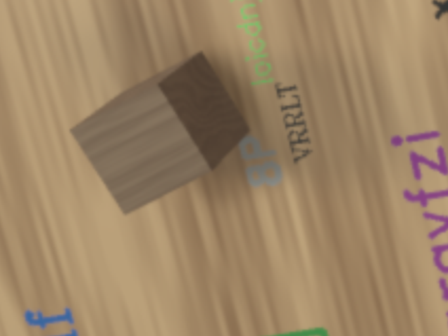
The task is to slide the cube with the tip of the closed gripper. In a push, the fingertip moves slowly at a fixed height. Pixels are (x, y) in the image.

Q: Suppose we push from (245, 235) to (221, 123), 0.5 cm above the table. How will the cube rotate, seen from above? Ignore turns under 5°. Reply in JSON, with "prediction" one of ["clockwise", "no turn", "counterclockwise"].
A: {"prediction": "counterclockwise"}
